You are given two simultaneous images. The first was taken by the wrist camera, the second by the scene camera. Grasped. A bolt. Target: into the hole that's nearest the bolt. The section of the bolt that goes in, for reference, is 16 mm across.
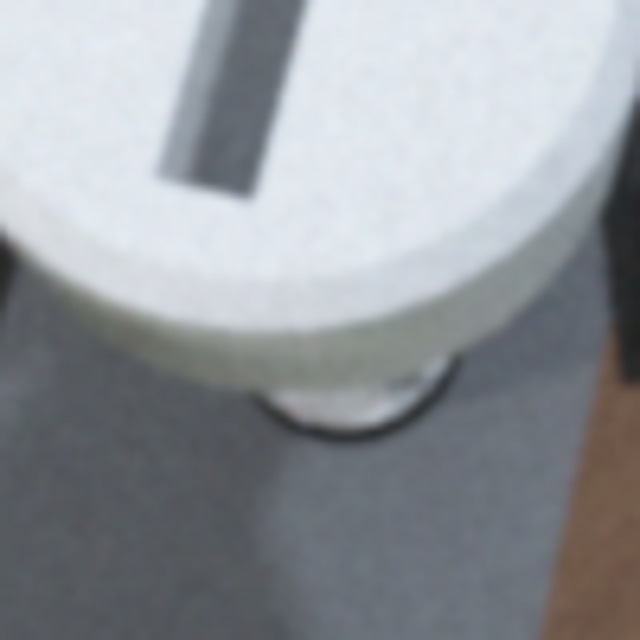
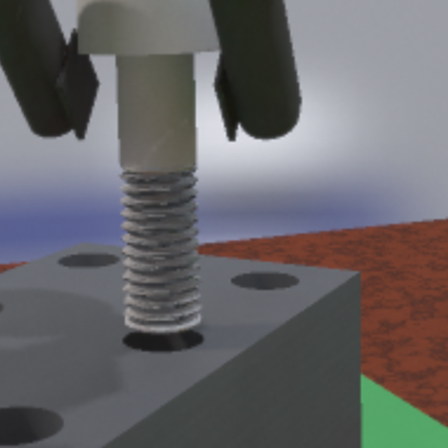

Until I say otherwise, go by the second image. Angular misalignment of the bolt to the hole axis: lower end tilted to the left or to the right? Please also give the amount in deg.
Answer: 0°
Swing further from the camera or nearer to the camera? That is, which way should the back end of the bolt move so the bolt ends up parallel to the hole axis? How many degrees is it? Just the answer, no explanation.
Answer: 0°
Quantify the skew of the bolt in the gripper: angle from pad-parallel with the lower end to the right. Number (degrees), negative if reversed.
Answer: 0
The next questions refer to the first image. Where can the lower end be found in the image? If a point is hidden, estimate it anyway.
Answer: (344,316)
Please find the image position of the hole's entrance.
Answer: (346,326)
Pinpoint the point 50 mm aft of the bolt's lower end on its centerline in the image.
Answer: (302,98)
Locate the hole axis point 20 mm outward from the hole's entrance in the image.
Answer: (334,259)
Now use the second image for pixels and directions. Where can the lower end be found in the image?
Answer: (162,322)
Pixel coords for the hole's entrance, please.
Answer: (163,339)
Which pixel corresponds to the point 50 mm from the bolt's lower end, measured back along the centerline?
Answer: (155,76)
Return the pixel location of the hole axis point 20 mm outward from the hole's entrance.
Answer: (160,242)
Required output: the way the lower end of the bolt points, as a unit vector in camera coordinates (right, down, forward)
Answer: [0.03, 0.99, 0.11]
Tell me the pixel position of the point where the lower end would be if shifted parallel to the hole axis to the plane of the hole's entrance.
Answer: (163,339)
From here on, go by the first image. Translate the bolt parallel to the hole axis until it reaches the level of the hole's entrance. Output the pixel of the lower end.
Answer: (346,326)
